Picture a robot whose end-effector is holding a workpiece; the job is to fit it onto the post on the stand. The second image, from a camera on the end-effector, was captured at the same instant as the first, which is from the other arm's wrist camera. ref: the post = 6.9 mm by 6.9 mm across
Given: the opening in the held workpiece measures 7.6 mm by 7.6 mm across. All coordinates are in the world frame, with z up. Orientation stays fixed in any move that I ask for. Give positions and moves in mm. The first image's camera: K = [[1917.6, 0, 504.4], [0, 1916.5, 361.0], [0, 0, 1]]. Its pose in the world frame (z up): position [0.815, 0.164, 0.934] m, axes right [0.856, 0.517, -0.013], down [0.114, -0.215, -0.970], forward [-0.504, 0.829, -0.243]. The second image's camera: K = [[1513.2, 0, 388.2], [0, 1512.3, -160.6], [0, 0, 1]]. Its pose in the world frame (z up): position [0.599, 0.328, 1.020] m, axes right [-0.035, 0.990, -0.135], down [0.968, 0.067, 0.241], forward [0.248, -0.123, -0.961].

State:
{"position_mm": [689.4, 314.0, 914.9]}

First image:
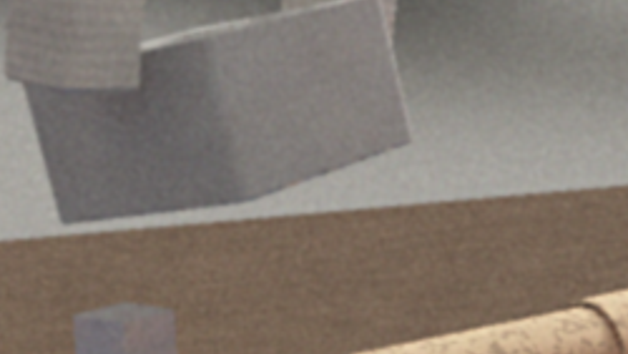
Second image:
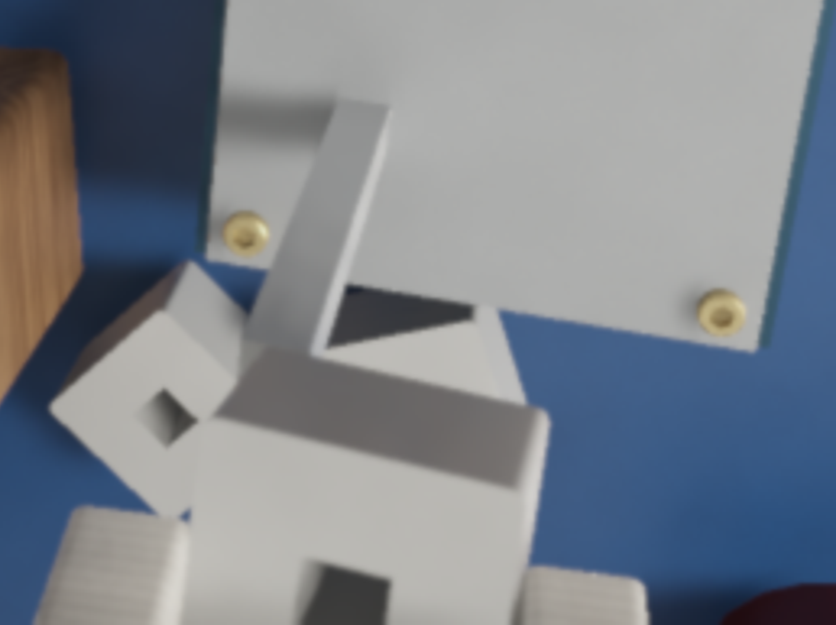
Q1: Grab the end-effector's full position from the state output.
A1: [689.4, 314.0, 914.9]
